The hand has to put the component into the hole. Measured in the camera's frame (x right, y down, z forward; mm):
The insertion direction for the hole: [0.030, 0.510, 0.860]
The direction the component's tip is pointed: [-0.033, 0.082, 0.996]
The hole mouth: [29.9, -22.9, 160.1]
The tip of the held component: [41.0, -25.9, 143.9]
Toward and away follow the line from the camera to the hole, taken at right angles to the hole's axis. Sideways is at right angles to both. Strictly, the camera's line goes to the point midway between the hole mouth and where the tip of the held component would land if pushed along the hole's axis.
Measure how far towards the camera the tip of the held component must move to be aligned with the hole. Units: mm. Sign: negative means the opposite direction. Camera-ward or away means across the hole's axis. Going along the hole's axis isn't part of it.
-2

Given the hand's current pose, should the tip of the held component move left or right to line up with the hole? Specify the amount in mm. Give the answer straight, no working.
Left, 13 mm

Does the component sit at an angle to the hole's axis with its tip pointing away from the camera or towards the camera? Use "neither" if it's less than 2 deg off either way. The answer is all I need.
Away

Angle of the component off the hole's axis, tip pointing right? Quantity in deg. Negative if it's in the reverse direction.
-11.1
